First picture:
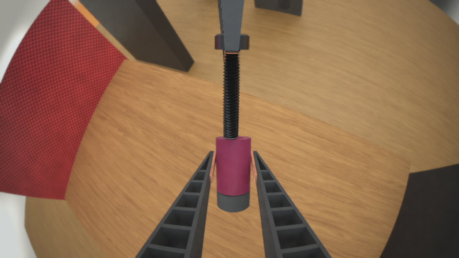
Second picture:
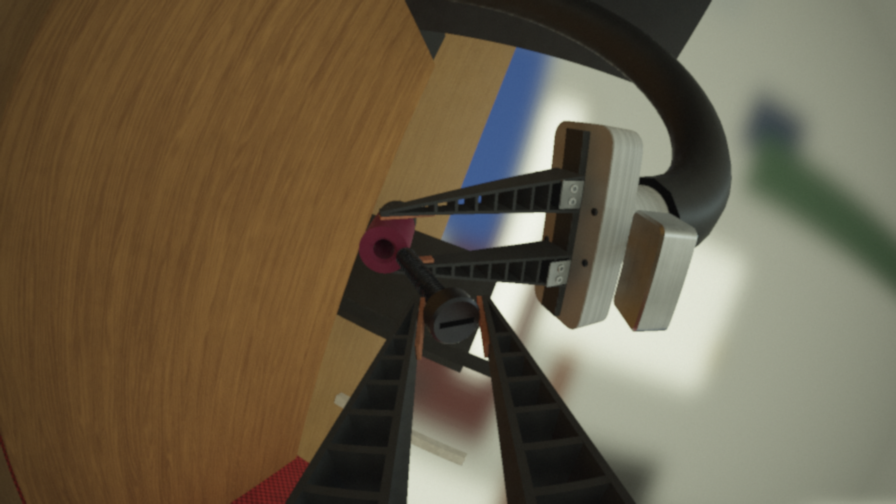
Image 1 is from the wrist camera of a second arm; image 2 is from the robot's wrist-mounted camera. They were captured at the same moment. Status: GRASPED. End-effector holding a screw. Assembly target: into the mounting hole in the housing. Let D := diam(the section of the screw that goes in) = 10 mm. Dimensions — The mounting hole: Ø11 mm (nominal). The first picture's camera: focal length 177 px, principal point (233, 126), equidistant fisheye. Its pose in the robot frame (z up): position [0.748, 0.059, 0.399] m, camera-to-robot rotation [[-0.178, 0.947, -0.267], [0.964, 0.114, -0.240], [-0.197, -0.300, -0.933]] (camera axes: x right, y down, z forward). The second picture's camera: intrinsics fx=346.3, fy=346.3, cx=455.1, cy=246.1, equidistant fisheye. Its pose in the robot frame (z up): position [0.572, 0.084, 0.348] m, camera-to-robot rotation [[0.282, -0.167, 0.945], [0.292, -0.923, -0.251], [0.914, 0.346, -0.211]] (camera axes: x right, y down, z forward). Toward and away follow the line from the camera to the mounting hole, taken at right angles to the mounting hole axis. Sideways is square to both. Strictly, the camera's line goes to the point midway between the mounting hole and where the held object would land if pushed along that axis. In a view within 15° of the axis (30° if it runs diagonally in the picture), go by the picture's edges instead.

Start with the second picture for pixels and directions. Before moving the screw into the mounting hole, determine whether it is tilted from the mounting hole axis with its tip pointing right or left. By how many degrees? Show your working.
Tip at (405, 256)
50 mm back along its center line: (443, 305)
If it were straight, that would be at (390, 310)
The difference has a component of 48.8 px right
At about 2.73 px/mm, that's 48.8 / 2.73 = 17.9 mm
Its tail end leans asin(17.9 / 50) = 21° that way, so its tip points left
Answer: Left, 21°

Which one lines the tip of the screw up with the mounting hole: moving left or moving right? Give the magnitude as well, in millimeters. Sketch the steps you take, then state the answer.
Tip at (405, 256), mounting hole at (383, 250)
Gap along the axis ≈ 2.3 mm
Pushed straight in, it lands at (405, 254)
Its miss has a component of 22.3 px right
Scale that way ≈ 2.0 px/mm
Offset = 22.3 / 2.0 = 11.2 mm
Answer: Left, 11.2 mm
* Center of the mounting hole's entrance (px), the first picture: (233, 137)
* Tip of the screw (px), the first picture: (230, 136)
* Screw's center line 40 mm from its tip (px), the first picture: (231, 73)
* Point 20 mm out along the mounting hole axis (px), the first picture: (233, 109)
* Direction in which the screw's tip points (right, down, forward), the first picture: [-0.02, 0.90, 0.43]
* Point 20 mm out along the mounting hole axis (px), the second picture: (375, 267)
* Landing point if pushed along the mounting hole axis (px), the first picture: (230, 139)
